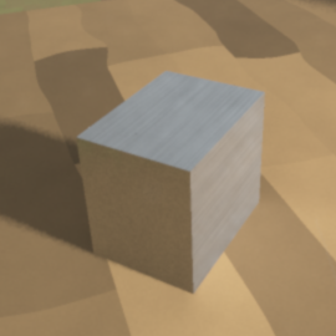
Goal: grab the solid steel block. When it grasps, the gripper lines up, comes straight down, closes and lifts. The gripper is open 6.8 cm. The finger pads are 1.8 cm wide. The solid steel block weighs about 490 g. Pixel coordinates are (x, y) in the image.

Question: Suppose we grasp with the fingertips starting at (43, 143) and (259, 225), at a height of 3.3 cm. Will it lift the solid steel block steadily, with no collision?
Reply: Yes
